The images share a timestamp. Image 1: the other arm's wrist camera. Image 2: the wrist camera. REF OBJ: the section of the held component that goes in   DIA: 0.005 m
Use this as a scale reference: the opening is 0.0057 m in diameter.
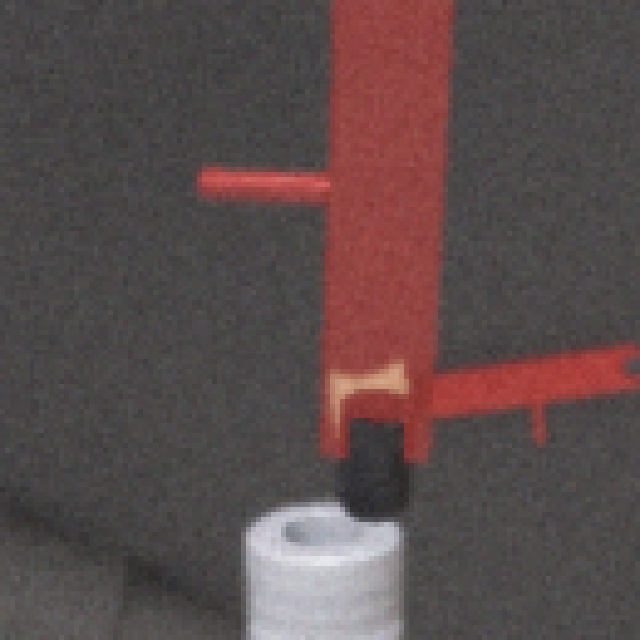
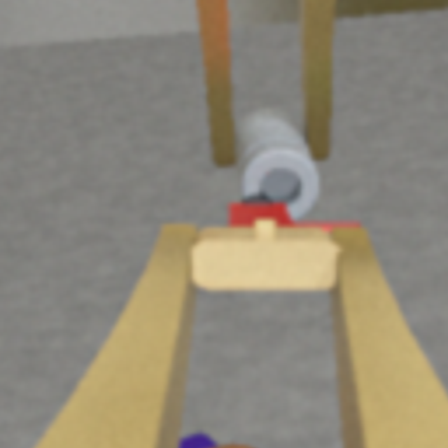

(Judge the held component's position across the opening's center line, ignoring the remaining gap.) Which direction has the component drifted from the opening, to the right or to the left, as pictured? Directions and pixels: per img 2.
It has drifted to the left.
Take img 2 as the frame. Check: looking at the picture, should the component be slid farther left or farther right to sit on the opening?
Farther right
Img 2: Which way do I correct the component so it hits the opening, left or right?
right
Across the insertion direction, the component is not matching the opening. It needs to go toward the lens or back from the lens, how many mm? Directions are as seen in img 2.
Toward the lens, 2 mm.
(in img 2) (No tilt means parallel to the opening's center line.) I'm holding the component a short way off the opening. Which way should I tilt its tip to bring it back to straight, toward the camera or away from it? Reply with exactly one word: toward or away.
toward
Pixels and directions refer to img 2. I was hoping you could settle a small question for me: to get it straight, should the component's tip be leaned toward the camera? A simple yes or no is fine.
Yes
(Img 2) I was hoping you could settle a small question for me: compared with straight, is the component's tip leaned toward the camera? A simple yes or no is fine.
No
